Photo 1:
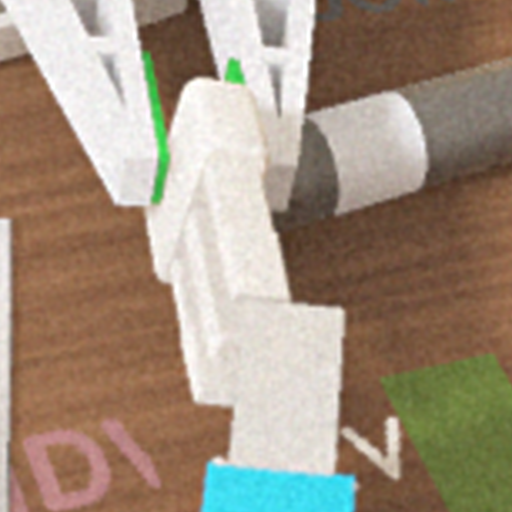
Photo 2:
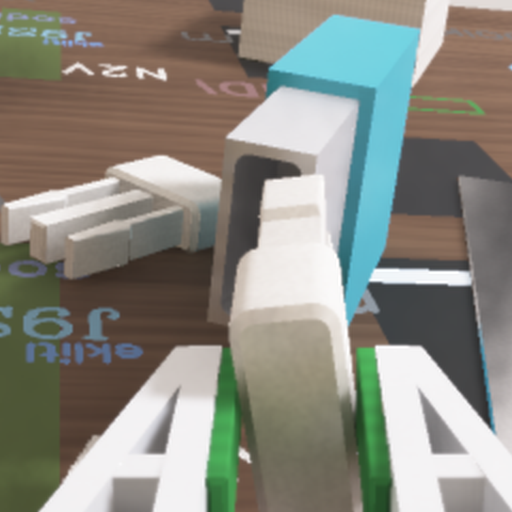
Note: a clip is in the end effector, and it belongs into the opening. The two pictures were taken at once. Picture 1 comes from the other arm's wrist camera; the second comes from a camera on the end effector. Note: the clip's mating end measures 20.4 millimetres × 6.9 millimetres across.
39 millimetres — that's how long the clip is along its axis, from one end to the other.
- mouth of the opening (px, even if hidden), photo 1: [287, 378]
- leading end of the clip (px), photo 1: [241, 351]
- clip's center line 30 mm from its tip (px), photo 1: [208, 194]
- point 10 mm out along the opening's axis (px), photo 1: [292, 320]
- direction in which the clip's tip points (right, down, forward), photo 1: [0.19, 0.73, -0.65]
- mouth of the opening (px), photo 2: [260, 241]
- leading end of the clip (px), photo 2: [302, 247]
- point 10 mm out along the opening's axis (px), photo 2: [237, 271]
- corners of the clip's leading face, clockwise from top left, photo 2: [264, 180], [322, 174], [339, 311], [284, 317]
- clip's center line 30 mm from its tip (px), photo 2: [299, 377]
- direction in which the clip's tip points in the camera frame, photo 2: [0.01, -0.43, 0.90]
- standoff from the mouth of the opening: 2.4 mm
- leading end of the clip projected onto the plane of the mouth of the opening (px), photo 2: [307, 240]
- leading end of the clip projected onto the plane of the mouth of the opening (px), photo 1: [240, 366]
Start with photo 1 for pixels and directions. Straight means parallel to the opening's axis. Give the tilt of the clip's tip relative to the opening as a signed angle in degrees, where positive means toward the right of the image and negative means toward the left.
+12.9°
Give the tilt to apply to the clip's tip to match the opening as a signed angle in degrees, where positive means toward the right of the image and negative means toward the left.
-12.9°
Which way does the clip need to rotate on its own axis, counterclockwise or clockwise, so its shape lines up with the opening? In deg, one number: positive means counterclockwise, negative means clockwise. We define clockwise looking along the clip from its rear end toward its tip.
-13.8
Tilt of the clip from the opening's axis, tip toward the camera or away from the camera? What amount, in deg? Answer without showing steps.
toward, 2.2°
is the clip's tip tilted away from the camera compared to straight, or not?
no
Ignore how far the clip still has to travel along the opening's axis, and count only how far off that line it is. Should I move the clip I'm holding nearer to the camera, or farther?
I should move it farther.
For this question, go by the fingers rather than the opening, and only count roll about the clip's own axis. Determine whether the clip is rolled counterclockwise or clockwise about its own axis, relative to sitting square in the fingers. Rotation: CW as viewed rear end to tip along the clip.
counterclockwise
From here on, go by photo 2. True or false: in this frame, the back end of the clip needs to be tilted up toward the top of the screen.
True
